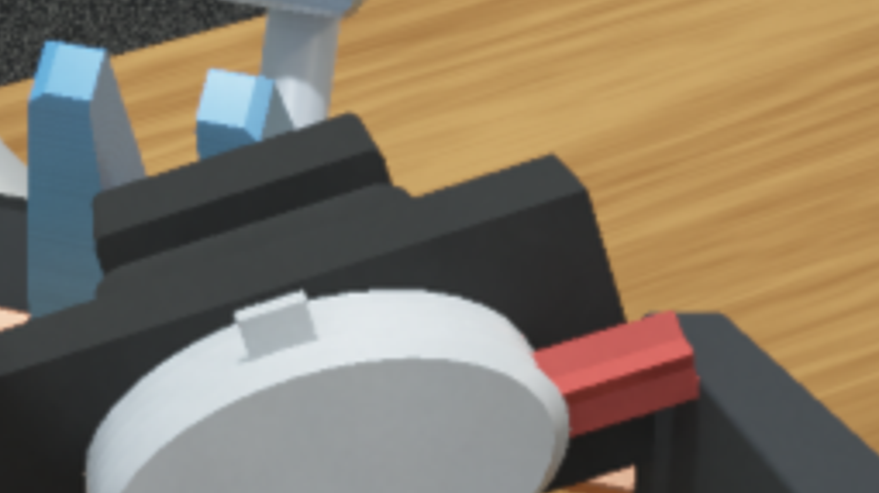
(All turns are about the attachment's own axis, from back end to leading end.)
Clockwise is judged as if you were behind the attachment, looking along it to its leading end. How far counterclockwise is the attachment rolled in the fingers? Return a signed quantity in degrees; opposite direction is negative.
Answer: 18.4
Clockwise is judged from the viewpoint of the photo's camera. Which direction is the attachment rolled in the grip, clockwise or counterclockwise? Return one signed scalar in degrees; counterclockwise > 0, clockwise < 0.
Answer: 18.4
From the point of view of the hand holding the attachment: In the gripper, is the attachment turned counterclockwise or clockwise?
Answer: Counterclockwise
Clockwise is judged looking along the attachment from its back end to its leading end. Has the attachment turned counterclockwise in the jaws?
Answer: Yes
